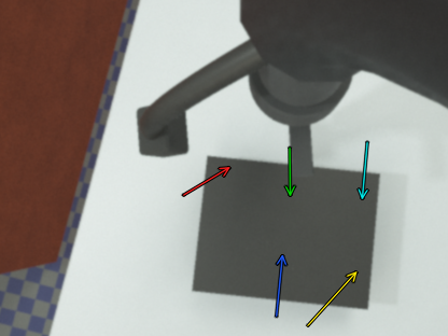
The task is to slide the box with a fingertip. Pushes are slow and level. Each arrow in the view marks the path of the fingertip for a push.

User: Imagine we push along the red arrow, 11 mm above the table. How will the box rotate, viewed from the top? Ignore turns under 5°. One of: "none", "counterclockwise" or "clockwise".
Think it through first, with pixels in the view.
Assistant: The push goes from (183, 195) to (228, 167).
In the view, it goes mostly right.
The center of mass is at (285, 231).
The push's line passes above the center of mass.
Pushing right, above the center of mass, turns it clockwise.
Answer: clockwise
